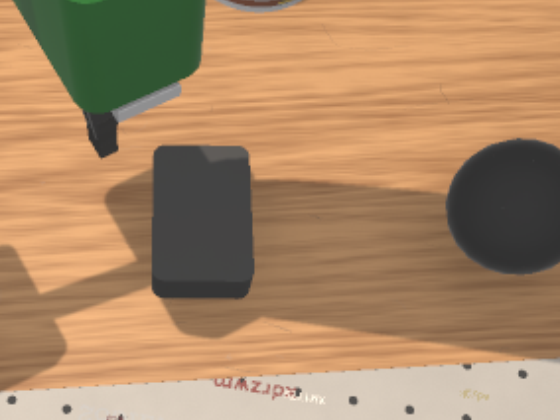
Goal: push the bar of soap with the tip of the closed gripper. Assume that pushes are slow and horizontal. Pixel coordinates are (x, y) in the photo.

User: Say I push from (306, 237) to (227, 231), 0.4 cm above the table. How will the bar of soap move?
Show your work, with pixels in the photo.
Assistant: In the photo, it goes mostly left.
The center of mass is at (201, 220). Projected to the push's height, it's at (200, 227).
The push's line passes through the center of mass.
Pushing left, through the center of mass, slides it with almost no turn.
Answer: It slides along with almost no turn.
